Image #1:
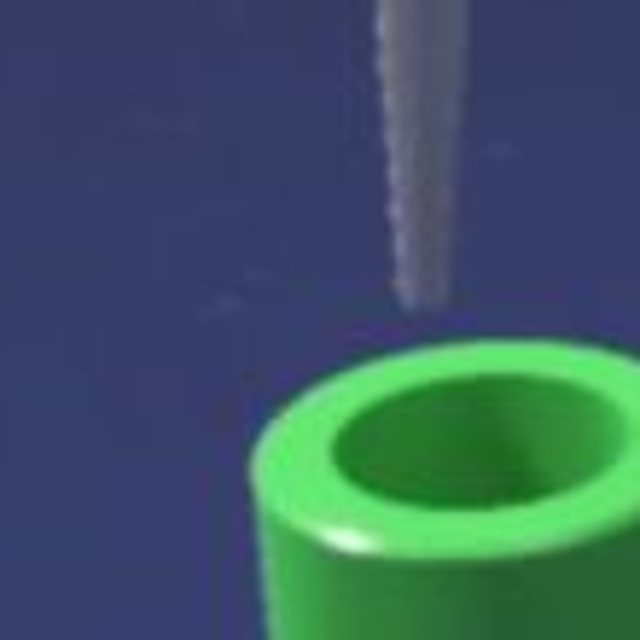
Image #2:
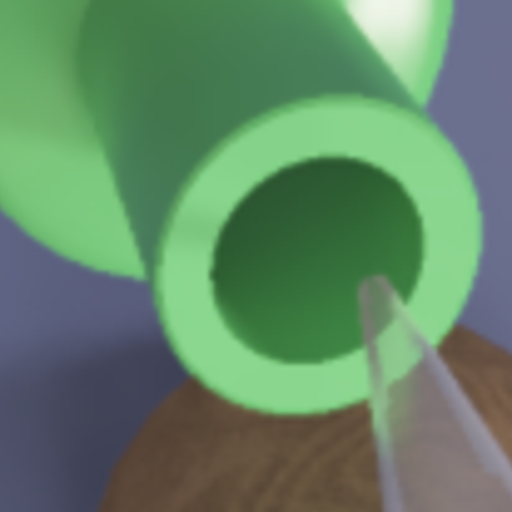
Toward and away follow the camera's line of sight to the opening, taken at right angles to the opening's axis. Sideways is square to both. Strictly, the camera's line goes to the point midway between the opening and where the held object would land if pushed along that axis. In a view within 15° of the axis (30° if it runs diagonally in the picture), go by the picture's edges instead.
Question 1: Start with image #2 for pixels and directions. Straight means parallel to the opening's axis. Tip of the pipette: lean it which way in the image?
Left
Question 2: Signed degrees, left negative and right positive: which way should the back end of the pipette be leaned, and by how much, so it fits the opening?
+3°
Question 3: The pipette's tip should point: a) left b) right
a
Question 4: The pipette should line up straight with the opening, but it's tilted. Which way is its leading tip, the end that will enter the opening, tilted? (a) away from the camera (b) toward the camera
a
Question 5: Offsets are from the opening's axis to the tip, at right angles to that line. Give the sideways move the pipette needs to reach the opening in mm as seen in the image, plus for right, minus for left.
-2.0 mm
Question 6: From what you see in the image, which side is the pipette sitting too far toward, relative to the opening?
The right
